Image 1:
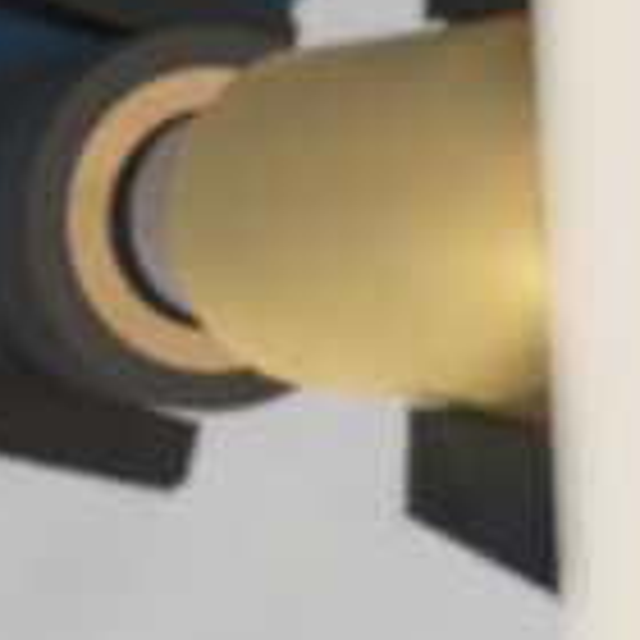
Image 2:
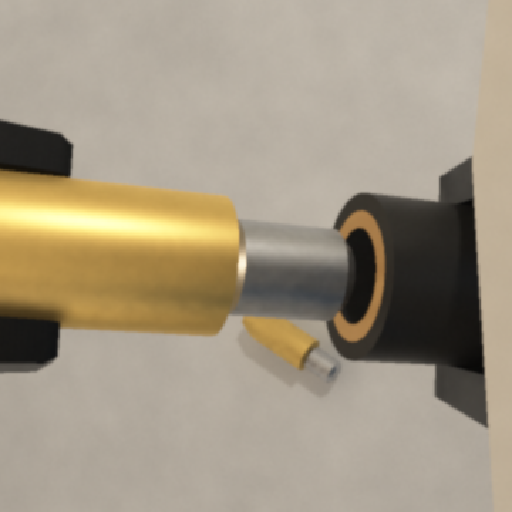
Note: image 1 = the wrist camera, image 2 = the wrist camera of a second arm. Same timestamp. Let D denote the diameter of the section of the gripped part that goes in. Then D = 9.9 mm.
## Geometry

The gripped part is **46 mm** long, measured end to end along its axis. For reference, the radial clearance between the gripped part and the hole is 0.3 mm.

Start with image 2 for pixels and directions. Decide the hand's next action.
It's lined up and straight, so push it straight in.
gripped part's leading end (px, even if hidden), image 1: [223, 215]
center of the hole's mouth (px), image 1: [212, 218]
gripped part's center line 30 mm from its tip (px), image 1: [474, 215]
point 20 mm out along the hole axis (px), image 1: [364, 219]
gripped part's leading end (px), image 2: [341, 275]
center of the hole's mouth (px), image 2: [355, 275]
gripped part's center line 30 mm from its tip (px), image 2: [56, 251]
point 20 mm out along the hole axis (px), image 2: [175, 260]
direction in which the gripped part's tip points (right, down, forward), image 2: [0.92, 0.11, 0.38]
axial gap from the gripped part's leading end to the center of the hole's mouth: 1.7 mm
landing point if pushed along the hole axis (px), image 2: [355, 277]
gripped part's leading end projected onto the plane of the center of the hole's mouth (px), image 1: [212, 215]
